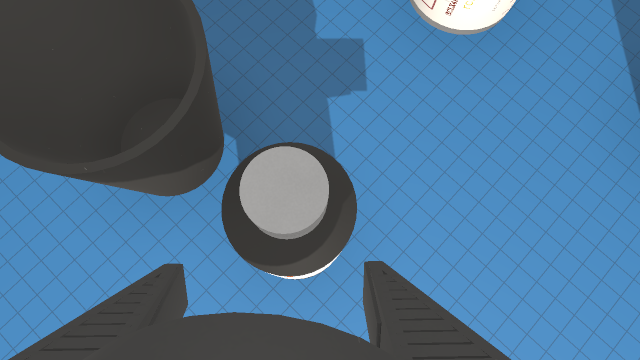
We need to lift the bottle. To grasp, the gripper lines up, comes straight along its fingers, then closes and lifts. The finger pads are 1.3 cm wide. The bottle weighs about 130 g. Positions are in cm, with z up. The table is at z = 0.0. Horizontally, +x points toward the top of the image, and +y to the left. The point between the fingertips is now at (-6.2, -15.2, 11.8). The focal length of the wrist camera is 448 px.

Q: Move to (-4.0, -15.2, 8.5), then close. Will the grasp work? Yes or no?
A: Yes

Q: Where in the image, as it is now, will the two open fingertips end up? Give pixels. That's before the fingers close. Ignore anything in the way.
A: (216, 220) and (352, 219)

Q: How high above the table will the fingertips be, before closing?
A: 8.5 cm

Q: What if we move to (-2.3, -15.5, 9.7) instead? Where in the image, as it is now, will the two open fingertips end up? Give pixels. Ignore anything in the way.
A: (221, 166) and (363, 165)
